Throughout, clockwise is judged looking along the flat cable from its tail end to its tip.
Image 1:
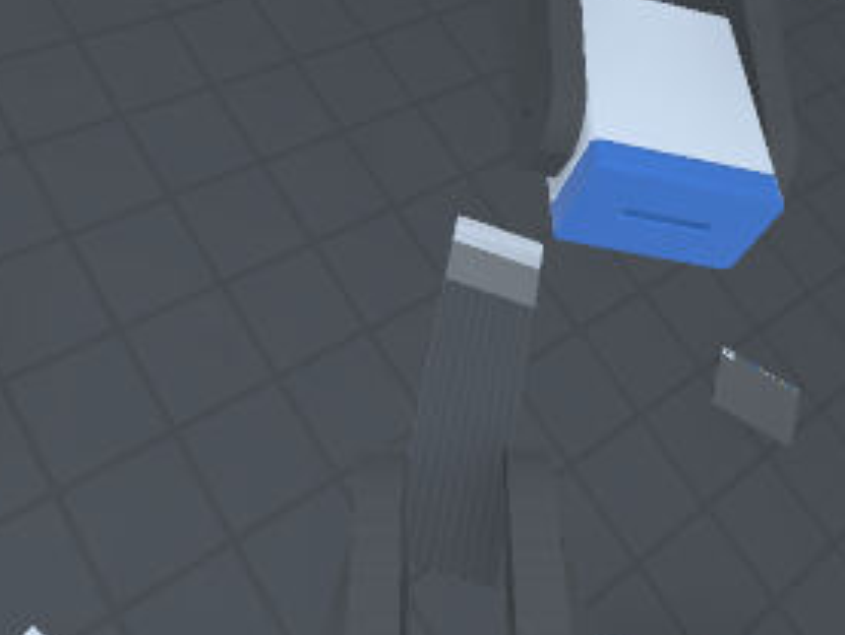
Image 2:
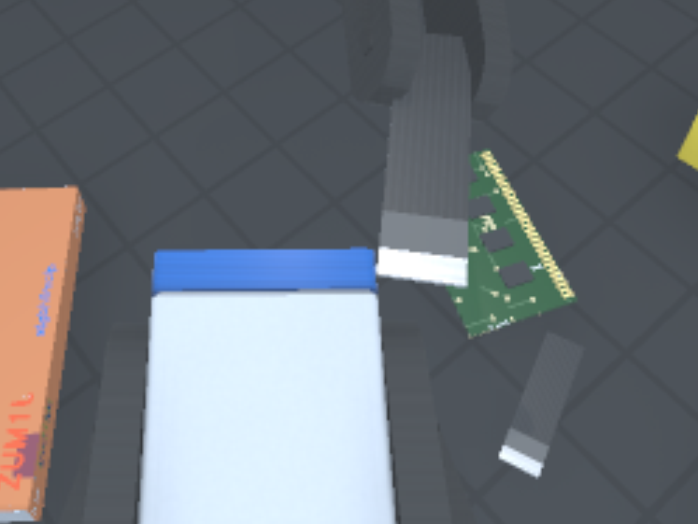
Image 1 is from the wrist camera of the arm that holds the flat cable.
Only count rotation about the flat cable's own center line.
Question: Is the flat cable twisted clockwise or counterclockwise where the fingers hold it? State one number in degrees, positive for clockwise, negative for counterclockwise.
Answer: 19

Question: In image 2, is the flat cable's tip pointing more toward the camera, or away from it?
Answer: Toward
